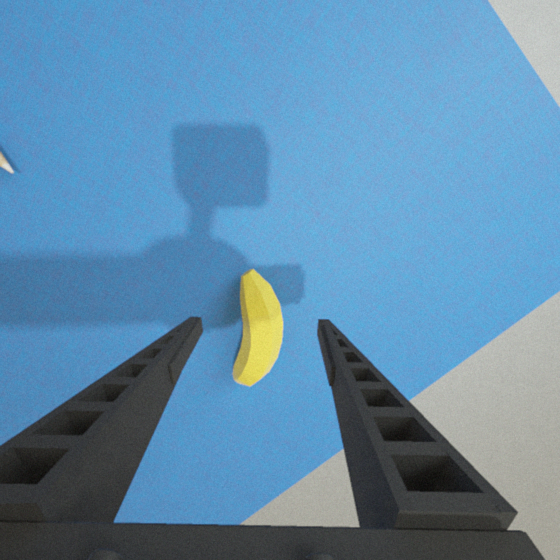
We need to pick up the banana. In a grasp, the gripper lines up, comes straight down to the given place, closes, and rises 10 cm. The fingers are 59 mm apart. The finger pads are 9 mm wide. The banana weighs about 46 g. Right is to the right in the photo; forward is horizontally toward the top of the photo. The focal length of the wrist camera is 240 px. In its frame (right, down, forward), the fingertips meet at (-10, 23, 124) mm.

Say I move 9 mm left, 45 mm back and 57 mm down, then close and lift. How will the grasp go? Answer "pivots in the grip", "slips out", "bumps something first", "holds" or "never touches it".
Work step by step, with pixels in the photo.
Open fingertips: (220, 334) and (293, 335)
Their height above the table: 9 mm
Way in: clear.
The fingers overlap it by 18 mm from their tips.
Width at the pads: 31 mm
Once gripped, the pads press on it about 5° from head-on.
Weight: about 46 g
Center of mass: (257, 337), 4 mm horizontally from the middle of where it's gripped
The pads can hold that.
Answer: holds
